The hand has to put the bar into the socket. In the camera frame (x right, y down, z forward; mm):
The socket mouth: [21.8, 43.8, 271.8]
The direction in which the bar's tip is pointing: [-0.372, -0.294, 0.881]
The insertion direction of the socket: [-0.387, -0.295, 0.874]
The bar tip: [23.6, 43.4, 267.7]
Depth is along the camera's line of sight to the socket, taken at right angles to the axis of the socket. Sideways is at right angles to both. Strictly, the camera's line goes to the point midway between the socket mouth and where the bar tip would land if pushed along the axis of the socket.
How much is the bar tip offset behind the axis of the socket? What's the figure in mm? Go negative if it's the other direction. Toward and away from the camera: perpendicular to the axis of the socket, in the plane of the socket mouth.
-1
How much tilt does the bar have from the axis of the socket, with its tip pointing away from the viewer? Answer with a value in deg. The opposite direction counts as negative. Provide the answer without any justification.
+0.7
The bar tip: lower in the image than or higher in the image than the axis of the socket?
Higher
